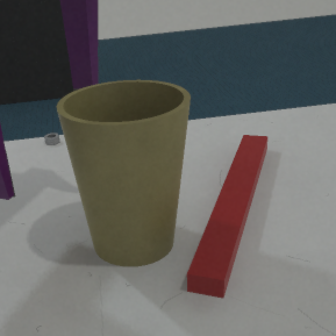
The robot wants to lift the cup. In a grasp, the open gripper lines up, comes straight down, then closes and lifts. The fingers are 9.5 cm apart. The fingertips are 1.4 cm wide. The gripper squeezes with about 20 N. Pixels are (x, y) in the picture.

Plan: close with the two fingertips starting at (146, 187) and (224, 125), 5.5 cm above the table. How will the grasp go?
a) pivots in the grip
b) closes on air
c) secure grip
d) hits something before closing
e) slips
d
